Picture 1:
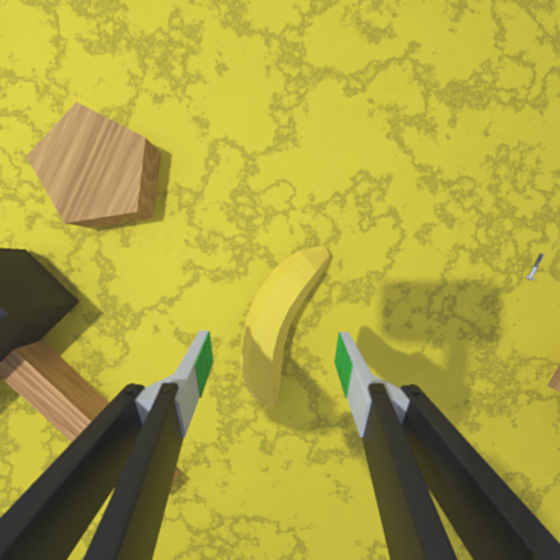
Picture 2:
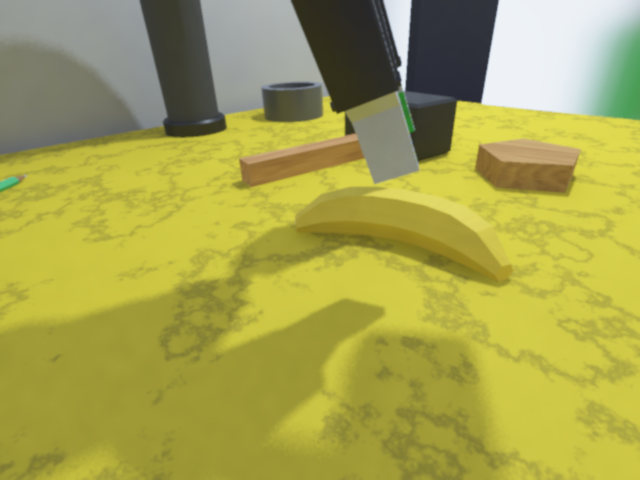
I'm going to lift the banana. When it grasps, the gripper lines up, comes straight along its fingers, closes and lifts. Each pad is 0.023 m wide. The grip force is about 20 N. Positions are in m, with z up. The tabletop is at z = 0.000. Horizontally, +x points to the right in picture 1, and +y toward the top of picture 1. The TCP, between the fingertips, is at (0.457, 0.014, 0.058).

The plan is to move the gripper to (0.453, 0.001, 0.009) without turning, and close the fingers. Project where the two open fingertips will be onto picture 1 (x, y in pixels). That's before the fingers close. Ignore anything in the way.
(223, 342) and (315, 343)

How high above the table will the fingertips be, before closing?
0.009 m

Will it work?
Yes.
